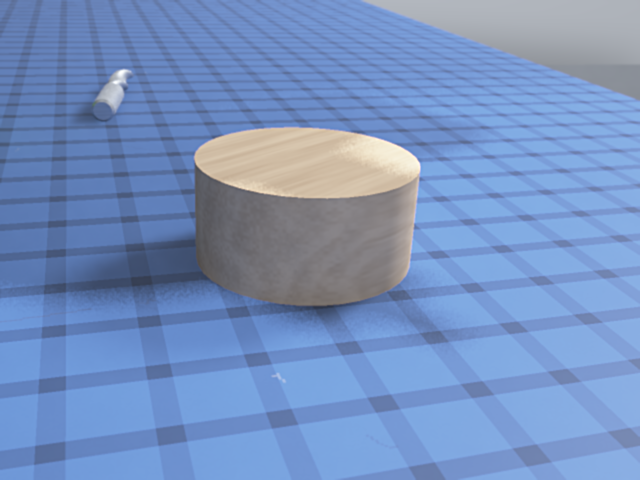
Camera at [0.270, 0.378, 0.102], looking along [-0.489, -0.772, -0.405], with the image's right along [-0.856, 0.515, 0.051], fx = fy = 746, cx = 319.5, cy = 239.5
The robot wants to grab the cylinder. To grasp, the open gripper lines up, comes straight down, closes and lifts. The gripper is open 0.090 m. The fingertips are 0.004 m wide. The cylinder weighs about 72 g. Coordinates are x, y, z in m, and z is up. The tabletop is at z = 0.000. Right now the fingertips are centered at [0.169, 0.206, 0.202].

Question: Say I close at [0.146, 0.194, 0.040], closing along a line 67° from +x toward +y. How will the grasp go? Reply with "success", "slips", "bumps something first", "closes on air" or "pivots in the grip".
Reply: closes on air
